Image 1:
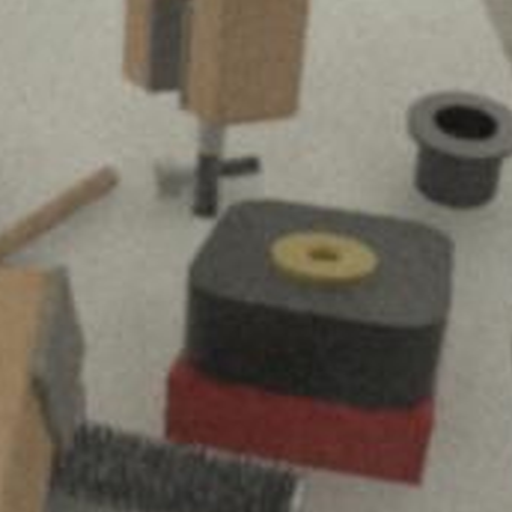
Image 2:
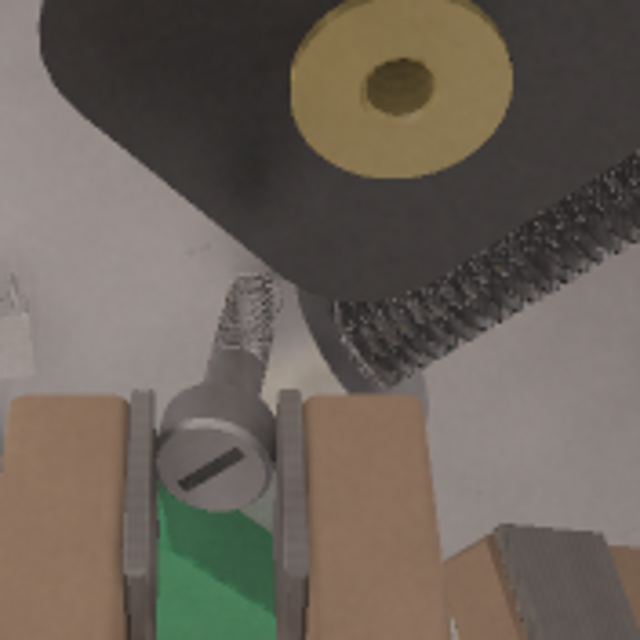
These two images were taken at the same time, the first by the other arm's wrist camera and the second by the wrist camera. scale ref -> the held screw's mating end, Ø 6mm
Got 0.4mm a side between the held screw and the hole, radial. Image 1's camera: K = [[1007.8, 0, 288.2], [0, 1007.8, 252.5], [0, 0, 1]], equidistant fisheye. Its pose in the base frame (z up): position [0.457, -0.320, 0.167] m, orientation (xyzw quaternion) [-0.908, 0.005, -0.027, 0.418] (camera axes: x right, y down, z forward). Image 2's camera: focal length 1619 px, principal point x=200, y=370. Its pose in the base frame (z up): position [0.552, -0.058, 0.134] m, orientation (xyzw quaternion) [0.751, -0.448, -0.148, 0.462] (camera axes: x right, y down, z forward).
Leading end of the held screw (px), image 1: x=204, y=217
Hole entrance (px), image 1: x=324, y=254
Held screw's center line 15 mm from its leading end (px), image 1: x=210, y=145
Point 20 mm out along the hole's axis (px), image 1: x=335, y=164
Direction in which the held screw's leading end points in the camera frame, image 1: [-0.10, 0.97, 0.21]
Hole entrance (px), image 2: x=401, y=91
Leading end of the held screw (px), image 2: x=255, y=293
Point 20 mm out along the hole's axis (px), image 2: x=419, y=221
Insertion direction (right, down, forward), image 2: [0.01, -0.71, 0.70]
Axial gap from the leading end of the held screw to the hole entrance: 6 mm
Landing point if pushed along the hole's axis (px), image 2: x=254, y=253
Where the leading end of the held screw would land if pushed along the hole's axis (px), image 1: x=202, y=245
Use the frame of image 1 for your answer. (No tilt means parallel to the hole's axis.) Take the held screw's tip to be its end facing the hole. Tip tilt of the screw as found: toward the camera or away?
As found, the tip is tilted 12° toward the camera.
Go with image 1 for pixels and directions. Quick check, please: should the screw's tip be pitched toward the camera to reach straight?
No
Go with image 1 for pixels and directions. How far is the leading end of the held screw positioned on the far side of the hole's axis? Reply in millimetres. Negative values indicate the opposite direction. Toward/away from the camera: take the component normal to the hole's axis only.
-2
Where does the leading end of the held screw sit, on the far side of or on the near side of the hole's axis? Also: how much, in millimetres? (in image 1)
Near side, 2 mm
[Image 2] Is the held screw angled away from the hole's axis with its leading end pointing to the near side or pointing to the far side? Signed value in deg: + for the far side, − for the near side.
8
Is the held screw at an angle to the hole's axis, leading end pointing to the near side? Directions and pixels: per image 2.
No
